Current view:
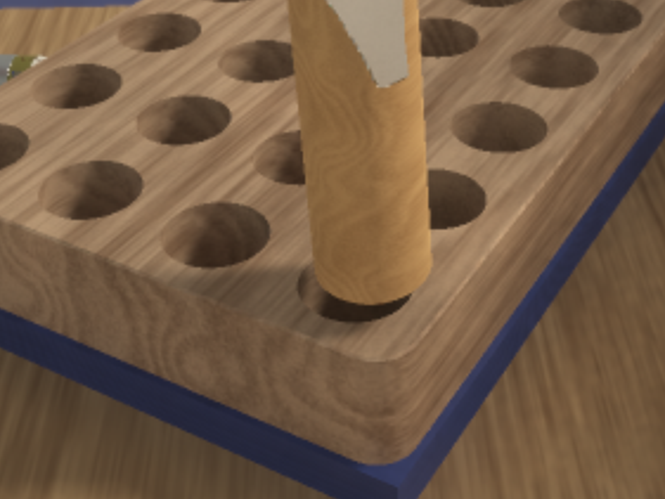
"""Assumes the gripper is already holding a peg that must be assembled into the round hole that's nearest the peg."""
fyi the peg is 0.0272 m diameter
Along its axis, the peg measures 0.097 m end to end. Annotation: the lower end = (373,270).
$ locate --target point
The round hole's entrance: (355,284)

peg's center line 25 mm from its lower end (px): (366,182)
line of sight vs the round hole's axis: 52.3°
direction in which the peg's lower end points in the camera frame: [0.07, 0.90, 0.43]

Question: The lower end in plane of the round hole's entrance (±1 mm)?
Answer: no
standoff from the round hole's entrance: 0.0079 m
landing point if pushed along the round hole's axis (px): (373,297)
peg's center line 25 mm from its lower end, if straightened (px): (372,178)

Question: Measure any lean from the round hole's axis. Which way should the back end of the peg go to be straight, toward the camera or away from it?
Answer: Away from the camera, by 3.1°.

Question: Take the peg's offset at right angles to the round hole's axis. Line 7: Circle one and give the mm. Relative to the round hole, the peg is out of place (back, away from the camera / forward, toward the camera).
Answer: Forward, toward the camera, 5.1 mm

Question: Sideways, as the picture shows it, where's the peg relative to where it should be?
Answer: Too far right

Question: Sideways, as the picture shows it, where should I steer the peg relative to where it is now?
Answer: Further left

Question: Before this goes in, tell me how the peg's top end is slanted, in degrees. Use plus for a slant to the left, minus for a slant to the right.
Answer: +3.1°

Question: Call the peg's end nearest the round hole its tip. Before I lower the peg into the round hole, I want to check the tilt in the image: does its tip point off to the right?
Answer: Yes
